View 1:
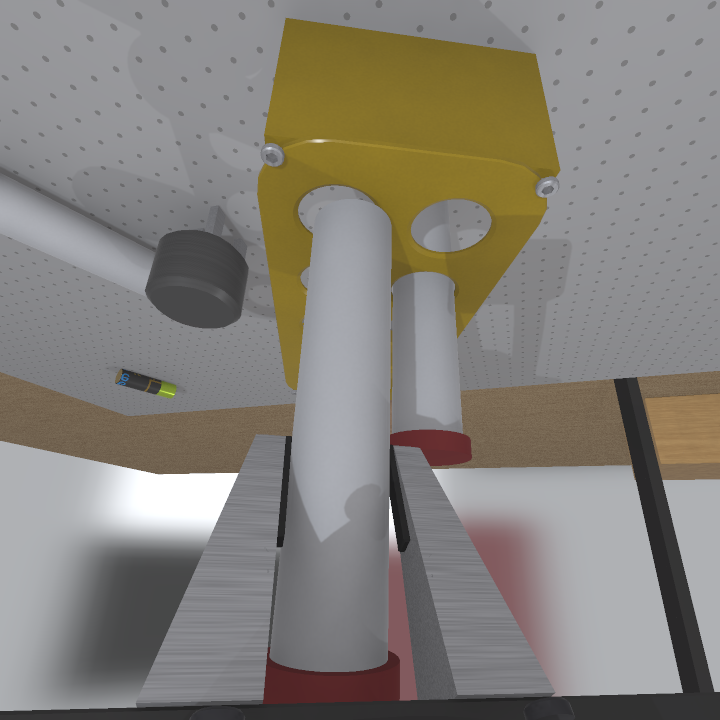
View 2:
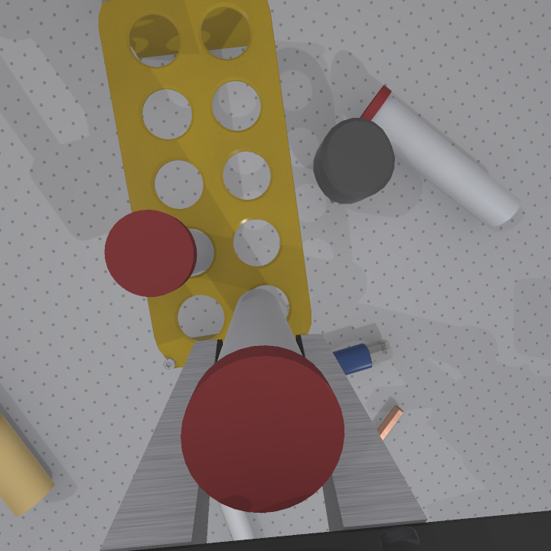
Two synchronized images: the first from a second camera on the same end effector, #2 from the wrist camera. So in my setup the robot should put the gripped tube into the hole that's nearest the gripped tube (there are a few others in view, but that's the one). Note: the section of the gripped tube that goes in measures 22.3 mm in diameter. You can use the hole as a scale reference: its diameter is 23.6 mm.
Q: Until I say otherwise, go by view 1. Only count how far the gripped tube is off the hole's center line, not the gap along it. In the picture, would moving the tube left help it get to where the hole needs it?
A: Yes
